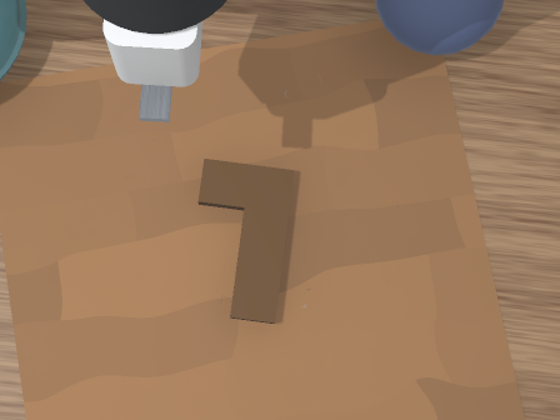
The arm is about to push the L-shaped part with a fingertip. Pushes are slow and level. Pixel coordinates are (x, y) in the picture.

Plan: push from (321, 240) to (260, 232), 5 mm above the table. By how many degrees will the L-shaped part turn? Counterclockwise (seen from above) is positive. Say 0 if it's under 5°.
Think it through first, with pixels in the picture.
In the picture, it goes mostly left.
The center of mass is at (253, 230).
The push's line passes through the center of mass.
Pushing left, through the center of mass, slides it with almost no turn.
Answer: 0
